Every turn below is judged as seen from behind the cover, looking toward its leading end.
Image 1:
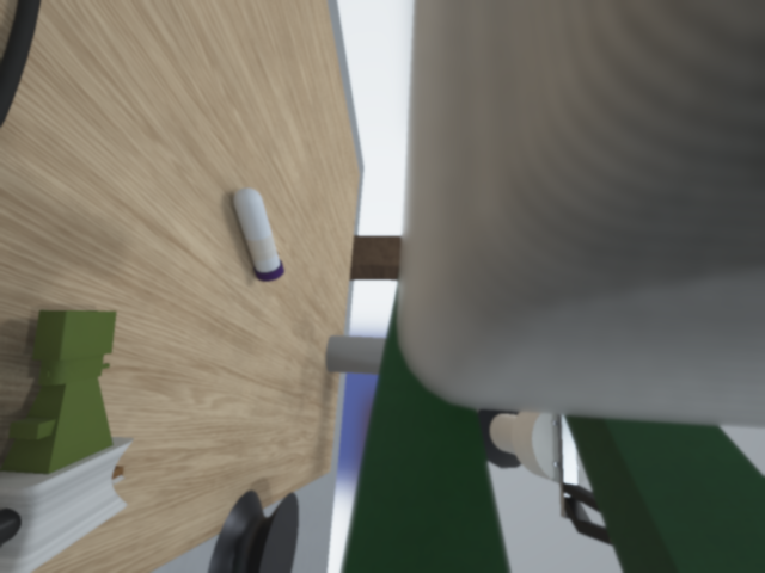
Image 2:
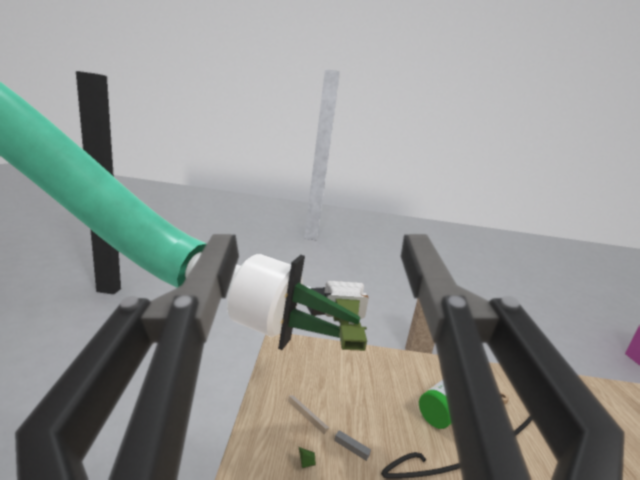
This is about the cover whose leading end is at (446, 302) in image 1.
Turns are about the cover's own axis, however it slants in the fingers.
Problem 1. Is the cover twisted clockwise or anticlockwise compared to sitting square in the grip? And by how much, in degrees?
4° clockwise
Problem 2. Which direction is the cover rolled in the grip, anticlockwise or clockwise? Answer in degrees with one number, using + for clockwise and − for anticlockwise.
4
